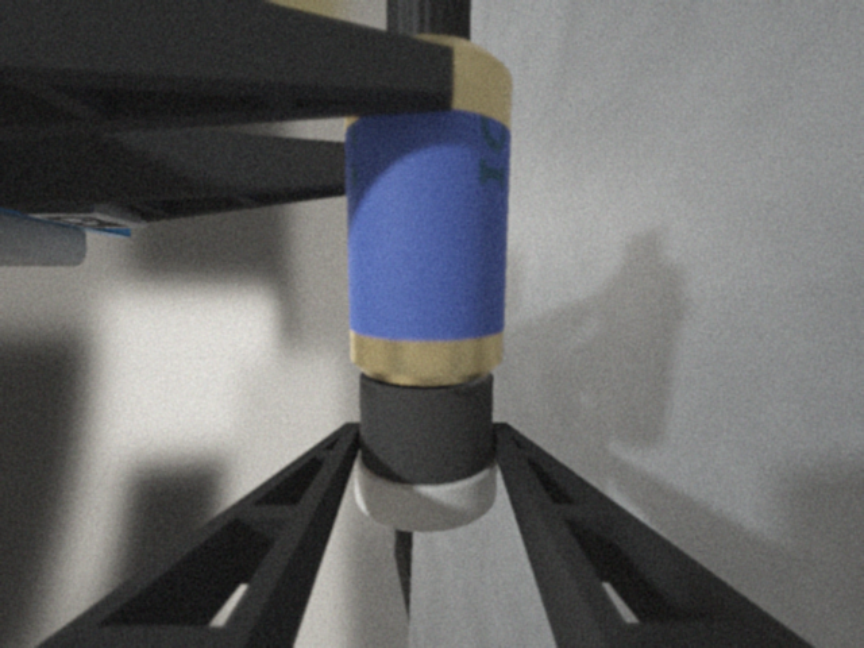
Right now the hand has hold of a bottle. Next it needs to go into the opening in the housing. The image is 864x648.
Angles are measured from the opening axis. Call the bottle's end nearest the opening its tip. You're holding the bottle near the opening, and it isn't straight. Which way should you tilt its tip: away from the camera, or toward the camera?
toward
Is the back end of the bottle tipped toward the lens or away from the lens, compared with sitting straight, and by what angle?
Toward the lens, 3°
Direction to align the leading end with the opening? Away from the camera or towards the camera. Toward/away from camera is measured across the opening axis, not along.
away
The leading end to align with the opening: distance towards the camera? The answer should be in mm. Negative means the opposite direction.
-32.0
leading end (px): [427, 365]
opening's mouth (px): [426, 372]
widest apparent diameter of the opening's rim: 108 px
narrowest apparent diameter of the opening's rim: 25 px
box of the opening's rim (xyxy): [372, 361, 480, 387]
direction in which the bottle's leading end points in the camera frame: [-0.01, 0.99, 0.15]
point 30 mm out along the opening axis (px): [426, 265]
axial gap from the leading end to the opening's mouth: 9.1 mm
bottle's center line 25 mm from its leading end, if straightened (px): [427, 235]
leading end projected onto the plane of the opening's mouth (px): [427, 410]
